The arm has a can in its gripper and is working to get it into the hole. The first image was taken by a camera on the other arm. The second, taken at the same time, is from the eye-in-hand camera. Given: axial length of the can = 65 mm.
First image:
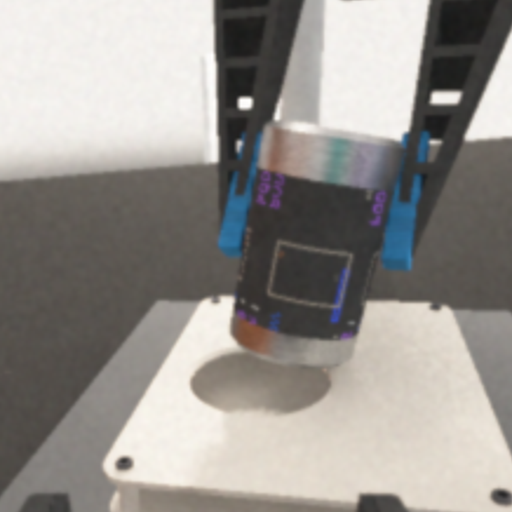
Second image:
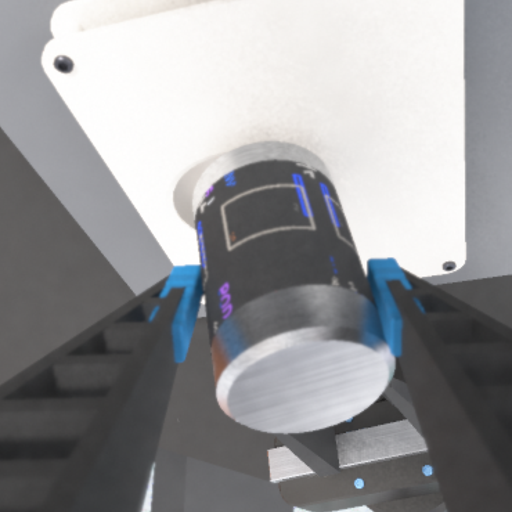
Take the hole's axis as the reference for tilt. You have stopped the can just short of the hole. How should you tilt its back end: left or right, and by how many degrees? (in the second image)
Left, 8.2°

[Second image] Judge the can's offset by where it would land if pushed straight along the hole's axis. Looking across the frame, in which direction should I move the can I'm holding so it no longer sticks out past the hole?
To the left.

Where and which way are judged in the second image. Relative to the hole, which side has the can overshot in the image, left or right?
Right

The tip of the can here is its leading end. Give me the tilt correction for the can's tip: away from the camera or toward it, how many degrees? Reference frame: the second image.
Toward the camera, 9.4°

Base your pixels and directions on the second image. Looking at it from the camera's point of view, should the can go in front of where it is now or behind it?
behind

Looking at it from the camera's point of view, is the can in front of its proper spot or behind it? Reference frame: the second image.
front
